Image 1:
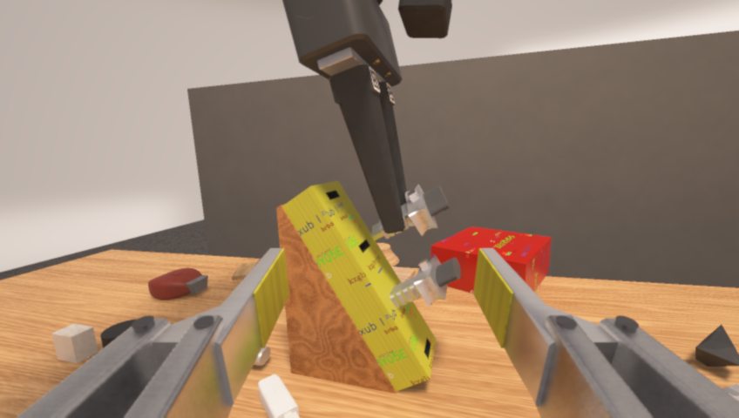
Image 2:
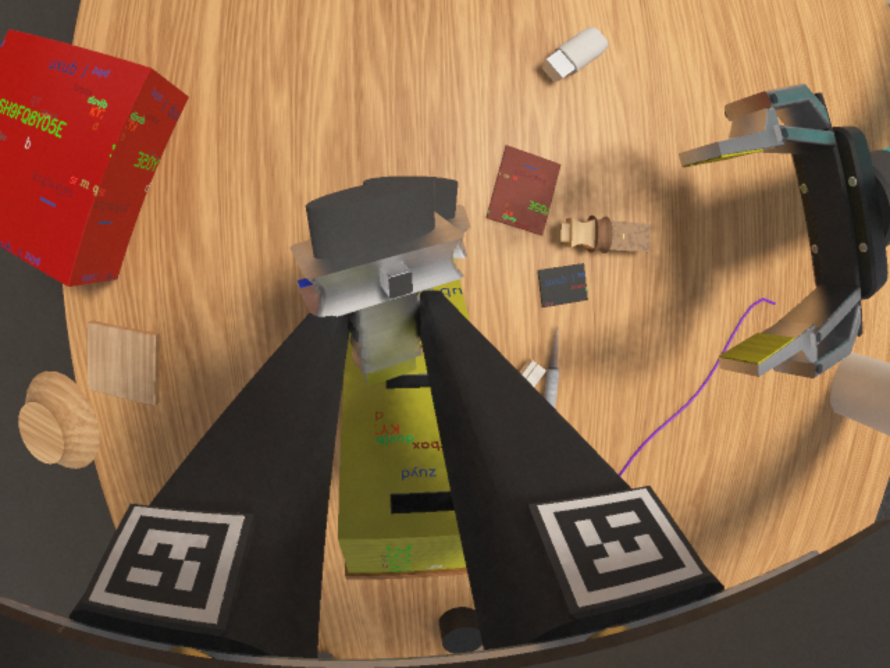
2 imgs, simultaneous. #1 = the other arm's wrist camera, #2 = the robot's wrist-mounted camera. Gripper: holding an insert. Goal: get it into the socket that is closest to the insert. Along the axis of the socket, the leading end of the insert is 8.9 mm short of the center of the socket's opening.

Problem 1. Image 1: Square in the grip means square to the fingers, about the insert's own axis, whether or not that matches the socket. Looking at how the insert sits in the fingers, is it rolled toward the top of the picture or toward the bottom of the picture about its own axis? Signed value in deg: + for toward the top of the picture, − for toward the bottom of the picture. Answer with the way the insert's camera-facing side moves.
-22

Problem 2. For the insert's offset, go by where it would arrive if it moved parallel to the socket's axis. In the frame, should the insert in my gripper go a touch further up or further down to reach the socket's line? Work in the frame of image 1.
down

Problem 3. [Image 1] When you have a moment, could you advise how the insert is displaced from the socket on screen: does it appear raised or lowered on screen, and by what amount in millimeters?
Raised, 6 mm

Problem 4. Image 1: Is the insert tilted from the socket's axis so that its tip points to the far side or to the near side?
Near side

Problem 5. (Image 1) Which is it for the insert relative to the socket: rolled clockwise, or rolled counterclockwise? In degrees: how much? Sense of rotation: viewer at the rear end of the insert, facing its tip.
22° counterclockwise

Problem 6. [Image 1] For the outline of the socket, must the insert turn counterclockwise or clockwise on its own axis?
Clockwise

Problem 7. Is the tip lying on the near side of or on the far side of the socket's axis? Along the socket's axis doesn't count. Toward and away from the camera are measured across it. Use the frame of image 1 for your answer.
Far side

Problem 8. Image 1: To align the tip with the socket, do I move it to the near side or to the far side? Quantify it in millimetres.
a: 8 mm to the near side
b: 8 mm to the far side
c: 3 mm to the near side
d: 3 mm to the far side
a

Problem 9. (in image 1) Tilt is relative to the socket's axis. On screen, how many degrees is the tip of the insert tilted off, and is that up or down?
3°, up

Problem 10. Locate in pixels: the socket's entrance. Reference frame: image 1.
(364, 245)

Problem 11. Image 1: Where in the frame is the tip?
(373, 233)

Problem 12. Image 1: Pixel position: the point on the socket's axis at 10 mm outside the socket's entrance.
(374, 240)

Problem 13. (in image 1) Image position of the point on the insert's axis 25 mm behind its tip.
(398, 220)

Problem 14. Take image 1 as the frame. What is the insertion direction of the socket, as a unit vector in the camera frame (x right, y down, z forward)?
[-0.80, 0.50, 0.32]

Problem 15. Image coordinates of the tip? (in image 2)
(390, 374)

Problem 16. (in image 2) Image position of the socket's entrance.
(414, 381)

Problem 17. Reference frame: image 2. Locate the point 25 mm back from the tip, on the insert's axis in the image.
(383, 317)

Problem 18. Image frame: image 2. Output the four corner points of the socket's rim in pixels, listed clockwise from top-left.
(386, 375), (440, 373), (442, 386), (386, 388)

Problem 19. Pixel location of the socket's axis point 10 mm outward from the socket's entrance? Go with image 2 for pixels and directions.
(414, 362)

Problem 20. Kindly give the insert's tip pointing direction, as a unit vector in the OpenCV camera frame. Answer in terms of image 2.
[0.01, 0.80, 0.61]

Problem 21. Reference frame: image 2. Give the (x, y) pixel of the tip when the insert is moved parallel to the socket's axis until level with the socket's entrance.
(390, 391)

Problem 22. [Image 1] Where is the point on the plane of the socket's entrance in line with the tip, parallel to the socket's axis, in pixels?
(364, 238)
